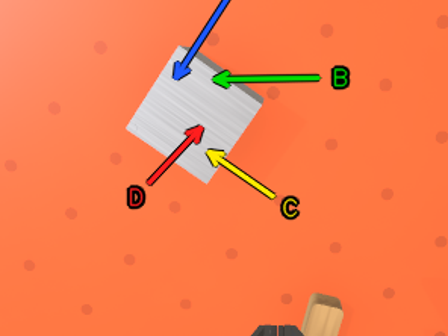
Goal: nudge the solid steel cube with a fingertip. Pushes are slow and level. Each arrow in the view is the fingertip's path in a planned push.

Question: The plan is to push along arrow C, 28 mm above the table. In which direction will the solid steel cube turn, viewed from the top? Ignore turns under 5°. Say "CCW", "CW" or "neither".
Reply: CW

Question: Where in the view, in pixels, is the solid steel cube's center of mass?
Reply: (200, 112)

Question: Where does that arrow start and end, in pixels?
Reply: From (272, 196) to (209, 152)
